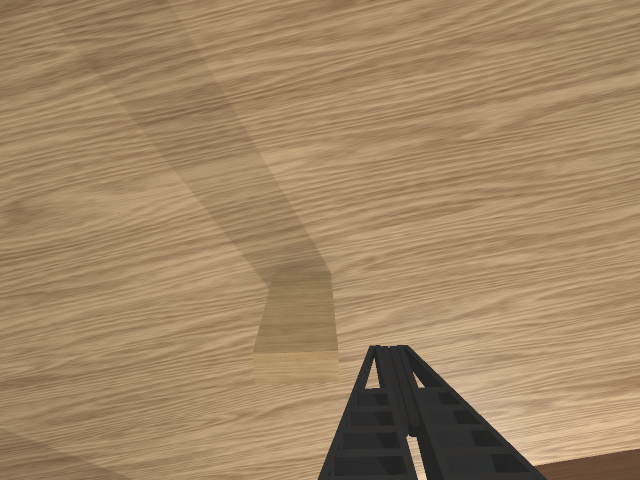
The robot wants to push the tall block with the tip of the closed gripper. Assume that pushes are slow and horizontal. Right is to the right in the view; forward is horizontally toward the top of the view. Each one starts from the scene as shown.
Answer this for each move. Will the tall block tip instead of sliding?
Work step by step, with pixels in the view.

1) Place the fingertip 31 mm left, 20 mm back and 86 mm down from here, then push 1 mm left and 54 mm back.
Center of mass: (300, 317)
Path: (297, 286) to (297, 371)
The push is 89 mm up, and the edge of the base is 10 mm past the center of mass.
Tipping takes table friction over about 0.1, and most tables have more.
Answer: Yes.

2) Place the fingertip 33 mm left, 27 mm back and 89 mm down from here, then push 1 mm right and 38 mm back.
Center of mass: (300, 317)
Path: (294, 294) to (298, 353)
The push is 86 mm up, and the edge of the base is 10 mm past the center of mass.
Tipping takes table friction over about 0.1, and most tables have more.
Answer: Yes.
